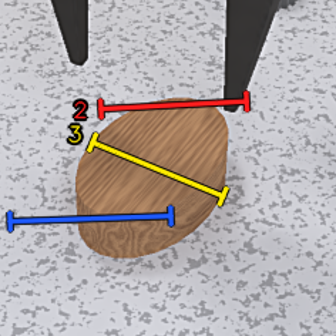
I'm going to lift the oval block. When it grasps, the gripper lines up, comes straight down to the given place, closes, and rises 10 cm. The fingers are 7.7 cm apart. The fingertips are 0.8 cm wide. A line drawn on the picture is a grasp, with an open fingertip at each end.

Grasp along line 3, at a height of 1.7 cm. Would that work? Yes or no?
Yes
